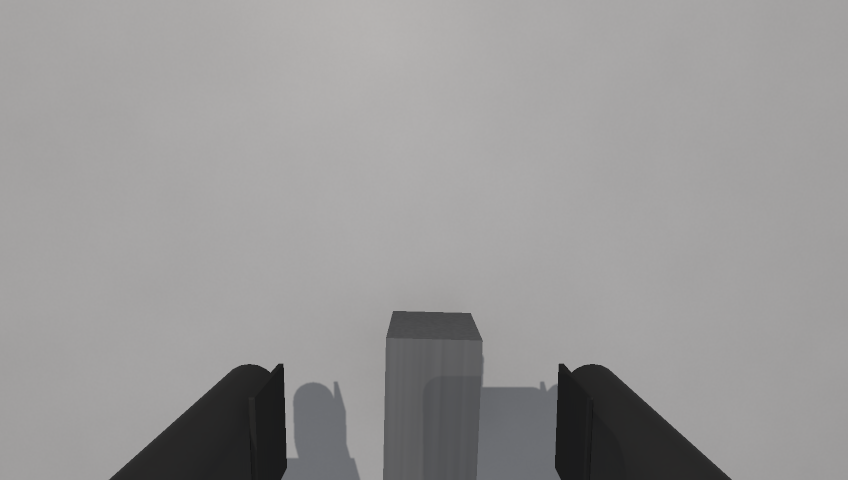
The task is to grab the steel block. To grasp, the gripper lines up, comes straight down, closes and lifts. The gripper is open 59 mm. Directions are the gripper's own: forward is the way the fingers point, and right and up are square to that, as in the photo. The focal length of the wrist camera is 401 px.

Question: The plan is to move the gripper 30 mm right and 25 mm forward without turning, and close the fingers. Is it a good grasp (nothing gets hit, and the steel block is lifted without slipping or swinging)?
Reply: No.
